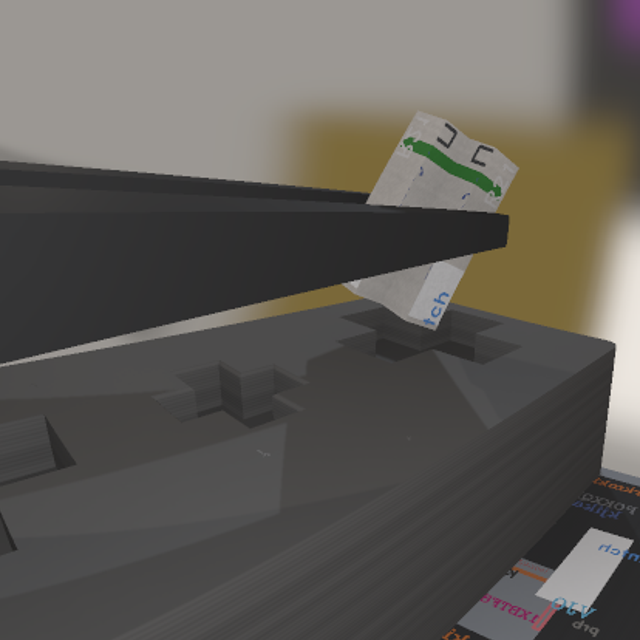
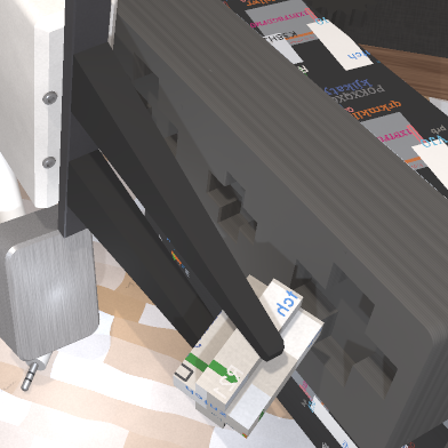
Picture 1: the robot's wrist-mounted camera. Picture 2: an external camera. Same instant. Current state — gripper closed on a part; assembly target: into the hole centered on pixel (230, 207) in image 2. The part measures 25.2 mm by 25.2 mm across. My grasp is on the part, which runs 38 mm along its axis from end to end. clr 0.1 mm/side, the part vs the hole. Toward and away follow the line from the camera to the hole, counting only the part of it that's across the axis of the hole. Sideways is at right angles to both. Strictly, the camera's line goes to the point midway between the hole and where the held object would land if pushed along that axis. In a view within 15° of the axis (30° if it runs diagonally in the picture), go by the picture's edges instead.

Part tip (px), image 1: (383, 299)
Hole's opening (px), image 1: (232, 390)
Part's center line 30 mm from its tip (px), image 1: (448, 175)
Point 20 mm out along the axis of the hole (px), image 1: (227, 271)
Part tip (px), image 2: (284, 304)
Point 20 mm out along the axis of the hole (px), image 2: (179, 230)
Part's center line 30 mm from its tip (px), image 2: (226, 384)
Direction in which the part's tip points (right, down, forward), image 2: [0.63, -0.70, 0.34]
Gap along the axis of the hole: 9.5 mm
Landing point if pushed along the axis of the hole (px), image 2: (310, 291)
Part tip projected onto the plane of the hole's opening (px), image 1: (382, 342)
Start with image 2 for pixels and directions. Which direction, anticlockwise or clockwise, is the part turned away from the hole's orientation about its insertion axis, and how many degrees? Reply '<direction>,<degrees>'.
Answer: clockwise,7
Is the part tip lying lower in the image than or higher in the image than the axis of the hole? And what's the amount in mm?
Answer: Lower, 33.9 mm
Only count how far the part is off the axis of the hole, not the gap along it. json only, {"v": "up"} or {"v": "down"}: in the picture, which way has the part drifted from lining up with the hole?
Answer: {"v": "down"}
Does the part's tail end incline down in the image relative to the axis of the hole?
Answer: Yes
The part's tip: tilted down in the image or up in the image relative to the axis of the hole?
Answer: Up
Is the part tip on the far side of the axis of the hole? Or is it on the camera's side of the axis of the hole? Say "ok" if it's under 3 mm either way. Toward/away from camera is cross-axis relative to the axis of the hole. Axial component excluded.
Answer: Camera's side
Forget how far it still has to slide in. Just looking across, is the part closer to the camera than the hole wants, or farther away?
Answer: closer
